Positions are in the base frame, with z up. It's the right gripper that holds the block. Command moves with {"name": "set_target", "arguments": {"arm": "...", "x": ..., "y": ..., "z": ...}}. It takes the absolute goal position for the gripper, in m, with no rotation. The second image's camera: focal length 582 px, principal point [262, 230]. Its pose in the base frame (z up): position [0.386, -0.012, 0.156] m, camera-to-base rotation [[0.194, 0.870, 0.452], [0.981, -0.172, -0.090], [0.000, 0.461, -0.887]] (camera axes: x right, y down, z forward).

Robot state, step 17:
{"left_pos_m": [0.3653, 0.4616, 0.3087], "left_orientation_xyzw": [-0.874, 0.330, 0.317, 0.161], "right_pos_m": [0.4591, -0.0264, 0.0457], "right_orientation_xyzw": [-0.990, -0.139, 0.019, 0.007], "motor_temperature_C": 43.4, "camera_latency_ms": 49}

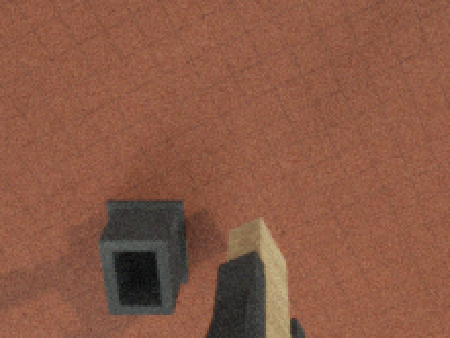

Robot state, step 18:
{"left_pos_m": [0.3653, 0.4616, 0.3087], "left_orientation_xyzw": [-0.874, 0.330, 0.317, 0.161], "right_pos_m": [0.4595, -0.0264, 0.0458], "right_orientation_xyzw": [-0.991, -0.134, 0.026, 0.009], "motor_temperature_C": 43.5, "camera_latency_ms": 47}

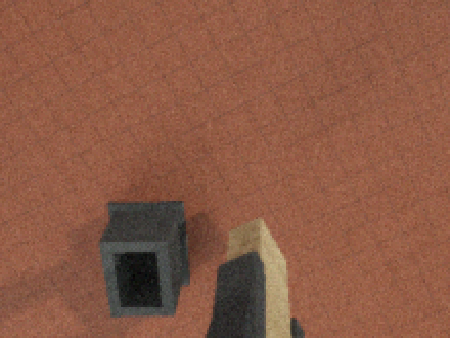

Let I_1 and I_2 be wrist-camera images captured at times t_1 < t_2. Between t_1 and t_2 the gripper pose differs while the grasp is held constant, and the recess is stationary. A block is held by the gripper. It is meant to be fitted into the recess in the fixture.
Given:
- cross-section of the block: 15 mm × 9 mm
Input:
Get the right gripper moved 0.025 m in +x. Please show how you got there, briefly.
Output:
Now at [0.4595, -0.0264, 0.0458]
Move by [0.0250, 0.0000, 0.0000]
x: 0.4595 + 0.0250 = 0.4845
y: -0.0264 + 0.0000 = -0.0264
z: 0.0458 + 0.0000 = 0.0458
=> {"name": "set_target", "arguments": {"arm": "right", "x": 0.4845, "y": -0.0264, "z": 0.0458}}
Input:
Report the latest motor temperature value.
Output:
43.5 C
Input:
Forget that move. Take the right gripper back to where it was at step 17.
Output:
{"name": "set_target", "arguments": {"arm": "right", "x": 0.4591, "y": -0.0264, "z": 0.0457}}
